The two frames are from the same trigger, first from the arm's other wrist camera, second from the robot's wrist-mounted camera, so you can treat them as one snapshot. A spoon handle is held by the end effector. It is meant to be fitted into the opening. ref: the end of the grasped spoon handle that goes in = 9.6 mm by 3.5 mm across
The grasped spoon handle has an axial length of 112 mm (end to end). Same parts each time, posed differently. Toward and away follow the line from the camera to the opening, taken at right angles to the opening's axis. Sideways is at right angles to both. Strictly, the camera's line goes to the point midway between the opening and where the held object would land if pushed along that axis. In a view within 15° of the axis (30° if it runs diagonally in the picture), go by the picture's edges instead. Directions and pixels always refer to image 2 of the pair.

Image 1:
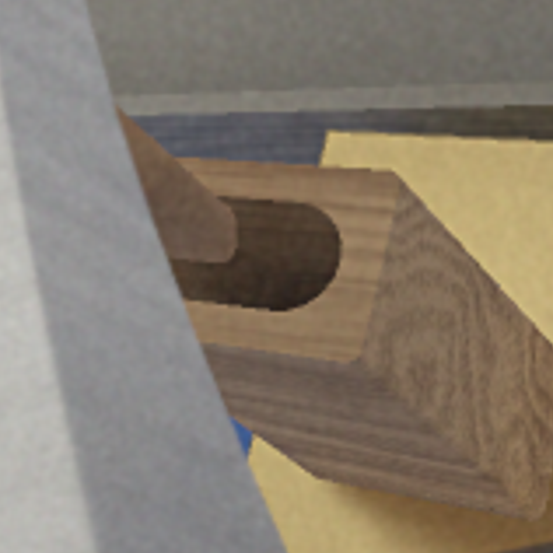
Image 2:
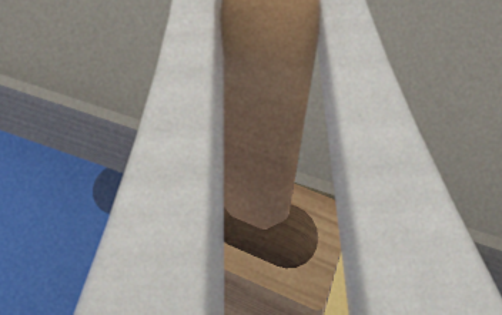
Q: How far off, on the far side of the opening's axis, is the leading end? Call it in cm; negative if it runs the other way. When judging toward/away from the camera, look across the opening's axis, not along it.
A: -0.1

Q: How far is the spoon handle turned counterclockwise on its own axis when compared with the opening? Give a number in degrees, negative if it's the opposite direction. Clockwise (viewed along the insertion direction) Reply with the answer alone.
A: 0

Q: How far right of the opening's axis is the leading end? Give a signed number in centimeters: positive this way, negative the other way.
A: -0.2
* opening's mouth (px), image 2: (263, 225)
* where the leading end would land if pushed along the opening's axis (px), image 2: (248, 228)

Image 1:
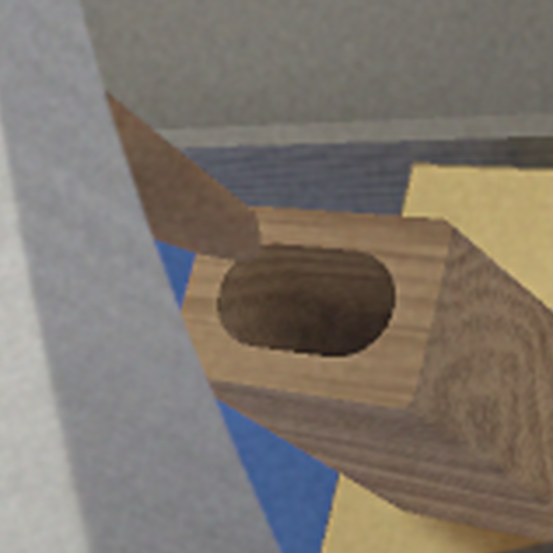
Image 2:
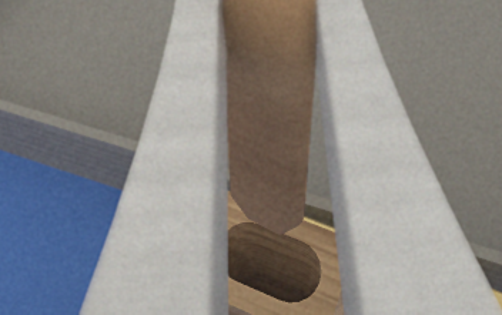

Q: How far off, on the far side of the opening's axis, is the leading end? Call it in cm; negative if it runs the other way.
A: 0.0

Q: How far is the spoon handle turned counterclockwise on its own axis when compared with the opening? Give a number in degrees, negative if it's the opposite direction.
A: -5

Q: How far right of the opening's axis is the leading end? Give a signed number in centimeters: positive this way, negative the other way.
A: 0.0
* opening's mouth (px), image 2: (268, 260)
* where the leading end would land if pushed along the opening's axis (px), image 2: (268, 261)

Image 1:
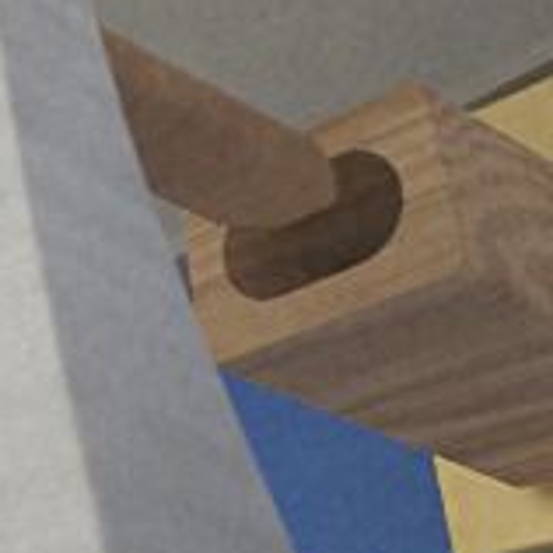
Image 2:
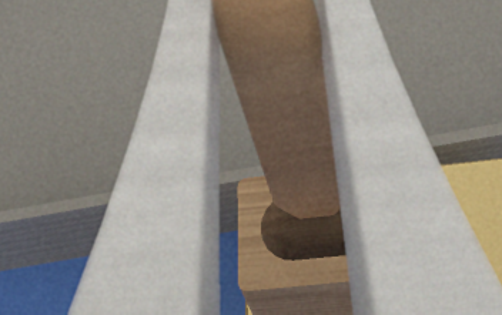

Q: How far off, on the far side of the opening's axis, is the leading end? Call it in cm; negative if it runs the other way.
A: +0.2

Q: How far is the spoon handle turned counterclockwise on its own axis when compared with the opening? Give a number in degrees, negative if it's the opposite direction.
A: 0
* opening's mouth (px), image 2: (317, 223)
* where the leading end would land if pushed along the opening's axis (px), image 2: (315, 209)

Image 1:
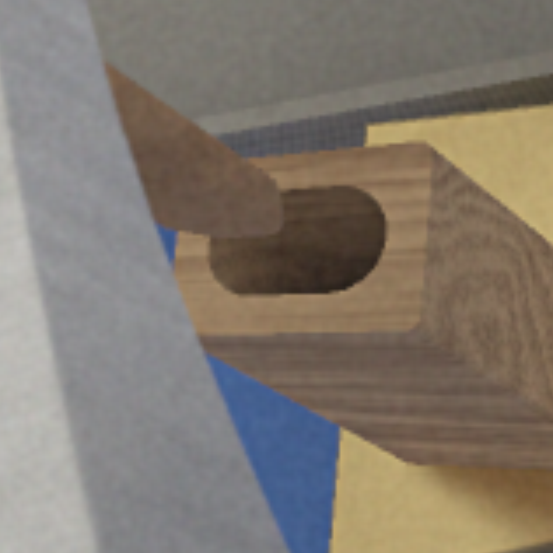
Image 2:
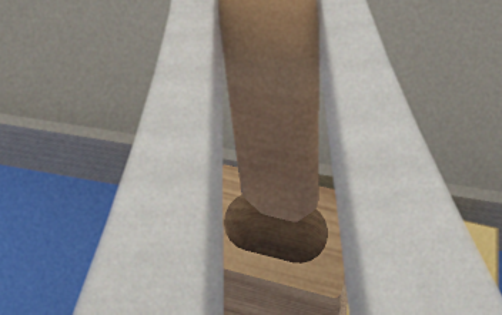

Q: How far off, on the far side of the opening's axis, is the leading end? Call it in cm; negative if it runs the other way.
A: -0.2

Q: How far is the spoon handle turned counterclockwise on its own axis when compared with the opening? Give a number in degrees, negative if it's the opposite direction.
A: 0

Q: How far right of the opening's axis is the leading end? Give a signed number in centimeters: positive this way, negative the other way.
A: +0.1
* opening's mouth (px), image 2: (275, 226)
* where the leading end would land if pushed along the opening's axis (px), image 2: (282, 241)

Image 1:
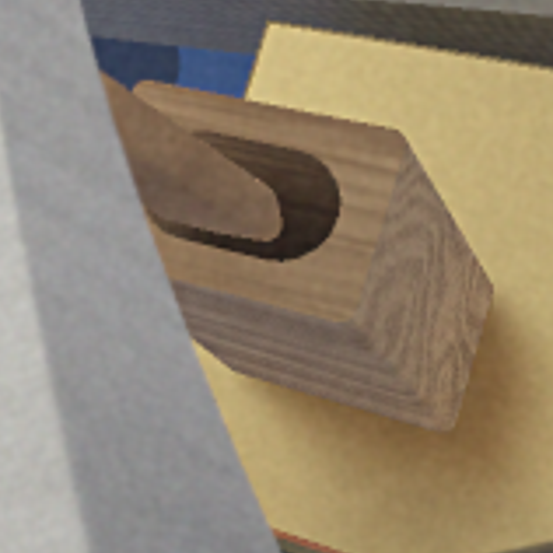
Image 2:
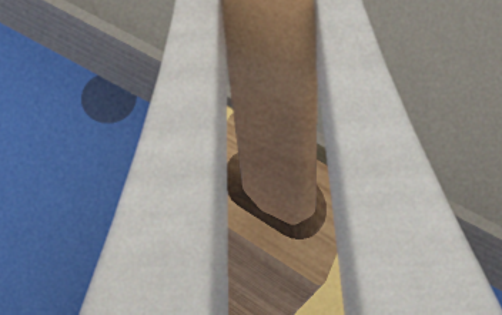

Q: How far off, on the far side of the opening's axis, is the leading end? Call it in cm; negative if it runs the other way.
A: -0.2

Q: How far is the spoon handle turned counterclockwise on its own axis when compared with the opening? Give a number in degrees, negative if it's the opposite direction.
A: 0

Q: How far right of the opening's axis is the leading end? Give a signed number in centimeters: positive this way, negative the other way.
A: +0.2
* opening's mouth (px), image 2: (274, 192)
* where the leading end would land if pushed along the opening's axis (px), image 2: (277, 212)
